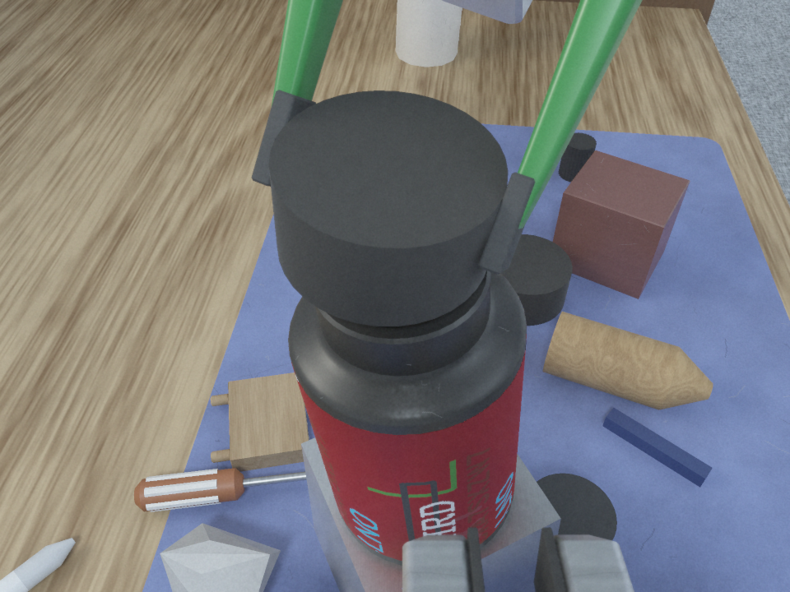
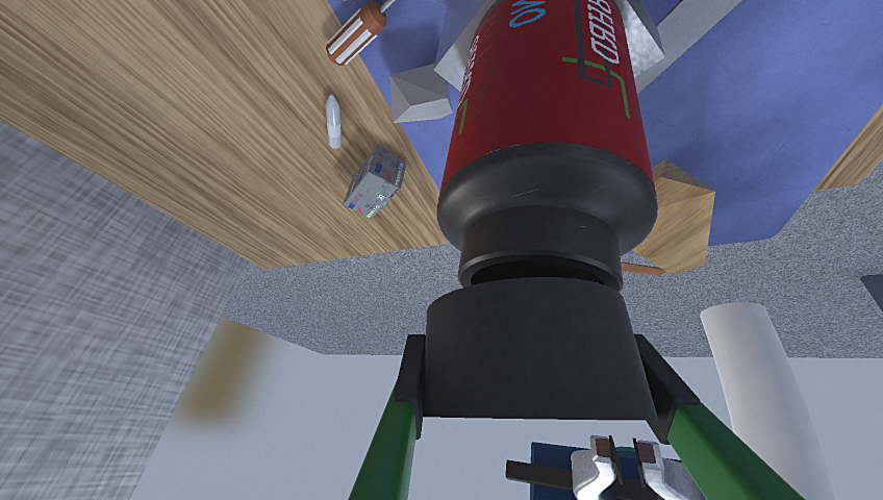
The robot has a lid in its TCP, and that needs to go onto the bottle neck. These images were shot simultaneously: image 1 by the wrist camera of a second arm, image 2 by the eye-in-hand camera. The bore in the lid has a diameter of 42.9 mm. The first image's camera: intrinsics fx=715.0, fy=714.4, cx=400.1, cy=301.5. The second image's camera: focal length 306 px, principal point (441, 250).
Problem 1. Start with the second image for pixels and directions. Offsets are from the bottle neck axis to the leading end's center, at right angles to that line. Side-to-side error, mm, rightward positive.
-3.4 mm
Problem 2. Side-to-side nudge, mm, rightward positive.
3.4 mm
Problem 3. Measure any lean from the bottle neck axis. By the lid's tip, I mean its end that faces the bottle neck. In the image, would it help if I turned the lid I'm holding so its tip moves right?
Yes
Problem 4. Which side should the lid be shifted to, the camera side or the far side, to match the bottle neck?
The far side, 1.1 mm.
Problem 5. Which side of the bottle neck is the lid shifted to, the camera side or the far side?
The camera side, 1.1 mm.
